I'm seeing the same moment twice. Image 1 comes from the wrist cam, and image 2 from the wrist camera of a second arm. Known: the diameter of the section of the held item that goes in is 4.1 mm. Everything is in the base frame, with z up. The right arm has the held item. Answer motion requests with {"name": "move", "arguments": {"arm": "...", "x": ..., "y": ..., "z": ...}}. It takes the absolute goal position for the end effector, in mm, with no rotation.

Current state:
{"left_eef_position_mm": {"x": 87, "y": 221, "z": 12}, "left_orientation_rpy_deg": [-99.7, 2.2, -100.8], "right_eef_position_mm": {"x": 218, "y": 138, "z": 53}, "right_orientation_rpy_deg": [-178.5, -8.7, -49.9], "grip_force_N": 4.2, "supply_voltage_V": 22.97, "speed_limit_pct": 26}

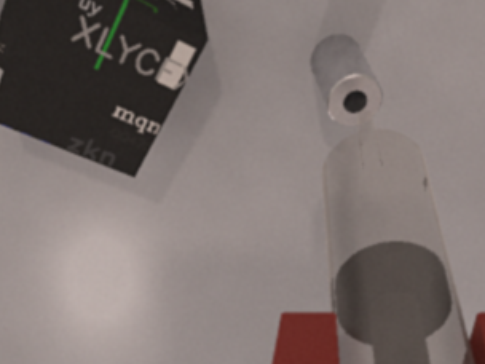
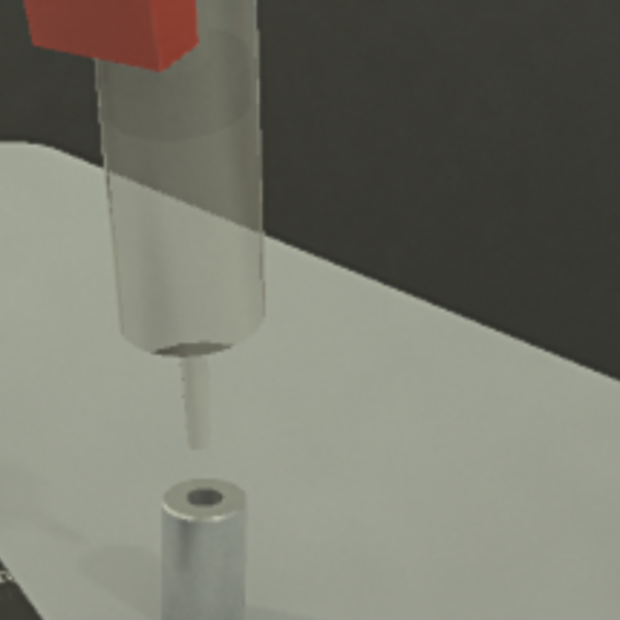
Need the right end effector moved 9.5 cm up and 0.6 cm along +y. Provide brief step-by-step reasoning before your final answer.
Now at {"x": 218, "y": 138, "z": 53}
Move by {"x": 0, "y": 6, "z": 95}
x: 218 + 0 = 218
y: 138 + 6 = 144
z: 53 + 95 = 148
Final answer: {"name": "move", "arguments": {"arm": "right", "x": 218, "y": 144, "z": 148}}
